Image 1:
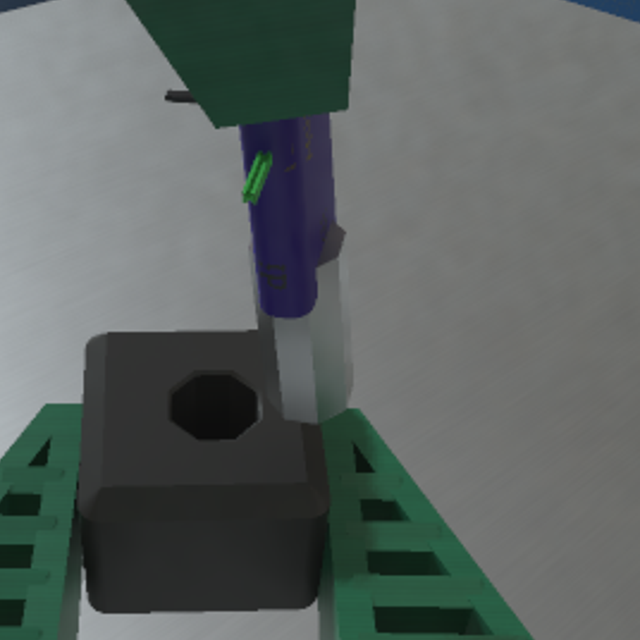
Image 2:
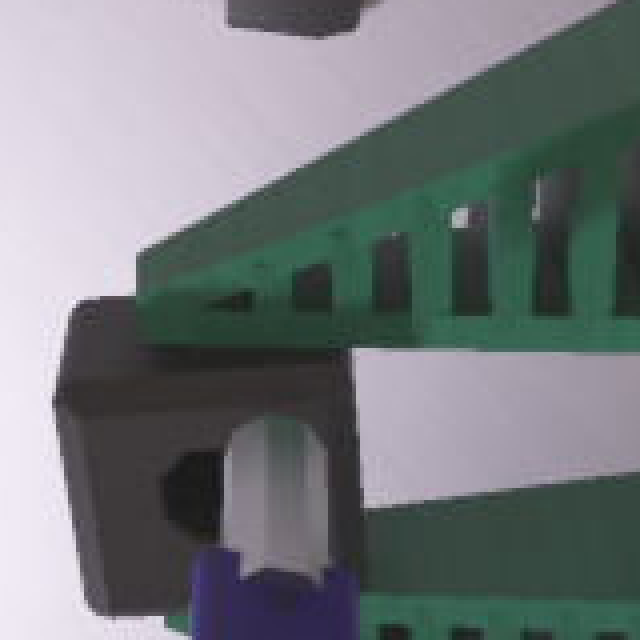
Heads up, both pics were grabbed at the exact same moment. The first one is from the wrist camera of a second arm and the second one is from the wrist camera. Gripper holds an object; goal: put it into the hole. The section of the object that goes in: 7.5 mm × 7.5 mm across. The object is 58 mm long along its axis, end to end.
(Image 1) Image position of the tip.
(310, 393)
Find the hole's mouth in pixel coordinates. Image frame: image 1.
(215, 404)
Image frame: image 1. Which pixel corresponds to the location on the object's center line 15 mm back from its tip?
(299, 273)
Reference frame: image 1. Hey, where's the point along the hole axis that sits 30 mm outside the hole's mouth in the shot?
(220, 164)
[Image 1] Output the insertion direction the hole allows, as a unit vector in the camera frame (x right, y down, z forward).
[-0.01, 0.72, 0.70]
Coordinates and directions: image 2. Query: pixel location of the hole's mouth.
(214, 496)
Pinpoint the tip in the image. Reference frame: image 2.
(275, 452)
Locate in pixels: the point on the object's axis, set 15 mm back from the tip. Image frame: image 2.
(274, 575)
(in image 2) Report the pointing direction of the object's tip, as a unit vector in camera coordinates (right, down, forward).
[-0.03, -0.66, 0.75]
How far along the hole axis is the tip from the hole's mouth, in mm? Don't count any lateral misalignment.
8 mm
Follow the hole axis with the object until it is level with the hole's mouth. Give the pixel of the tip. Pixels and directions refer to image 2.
(275, 404)
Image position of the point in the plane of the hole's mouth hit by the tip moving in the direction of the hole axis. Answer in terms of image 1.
(304, 448)
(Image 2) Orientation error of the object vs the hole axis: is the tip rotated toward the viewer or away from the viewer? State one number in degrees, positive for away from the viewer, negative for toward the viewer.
-7
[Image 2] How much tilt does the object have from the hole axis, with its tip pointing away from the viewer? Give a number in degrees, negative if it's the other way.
-7
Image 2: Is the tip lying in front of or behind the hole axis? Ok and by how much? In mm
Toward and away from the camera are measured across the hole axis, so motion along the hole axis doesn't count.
In front, 9 mm
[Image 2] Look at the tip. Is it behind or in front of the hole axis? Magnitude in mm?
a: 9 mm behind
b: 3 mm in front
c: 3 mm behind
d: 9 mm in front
d
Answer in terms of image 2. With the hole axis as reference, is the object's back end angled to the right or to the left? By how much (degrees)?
Right, 1°
